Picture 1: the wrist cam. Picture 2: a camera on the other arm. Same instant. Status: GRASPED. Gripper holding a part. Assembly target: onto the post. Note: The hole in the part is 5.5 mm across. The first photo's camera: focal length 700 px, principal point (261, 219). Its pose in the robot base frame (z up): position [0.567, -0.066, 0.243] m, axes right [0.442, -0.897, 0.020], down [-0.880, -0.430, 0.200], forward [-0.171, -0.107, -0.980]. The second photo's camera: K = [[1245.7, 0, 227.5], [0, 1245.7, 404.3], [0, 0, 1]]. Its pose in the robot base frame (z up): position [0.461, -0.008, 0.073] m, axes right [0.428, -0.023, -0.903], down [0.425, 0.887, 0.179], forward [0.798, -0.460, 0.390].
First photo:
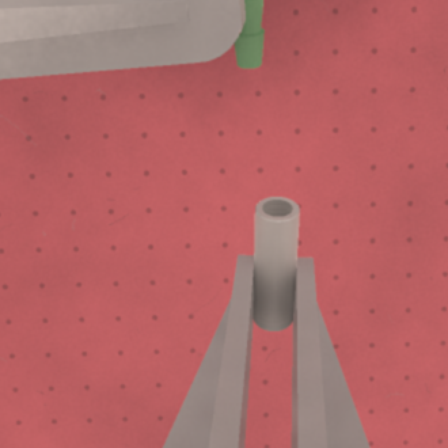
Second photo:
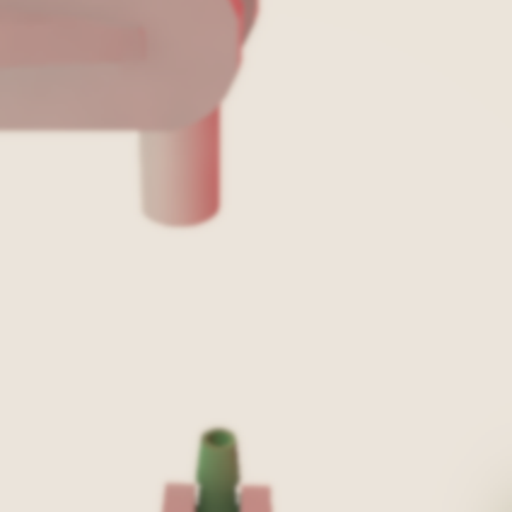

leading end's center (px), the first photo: (277, 208)
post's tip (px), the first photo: (249, 64)
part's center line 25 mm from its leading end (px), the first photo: (273, 313)
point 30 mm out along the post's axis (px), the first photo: (253, 216)
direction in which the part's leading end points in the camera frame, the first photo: [0.02, -0.82, -0.57]
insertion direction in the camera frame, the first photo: [-0.02, -0.82, -0.57]
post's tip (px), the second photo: (218, 438)
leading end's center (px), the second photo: (180, 208)
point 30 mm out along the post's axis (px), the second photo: (223, 185)
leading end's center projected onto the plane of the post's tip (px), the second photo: (181, 408)
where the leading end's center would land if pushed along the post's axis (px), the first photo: (276, 76)
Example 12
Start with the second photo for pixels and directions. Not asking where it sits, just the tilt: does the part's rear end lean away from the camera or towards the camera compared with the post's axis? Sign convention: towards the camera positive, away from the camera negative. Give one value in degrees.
2.1
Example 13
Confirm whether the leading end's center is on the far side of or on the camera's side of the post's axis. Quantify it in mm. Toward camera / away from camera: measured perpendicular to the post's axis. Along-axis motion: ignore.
far side, 5.3 mm
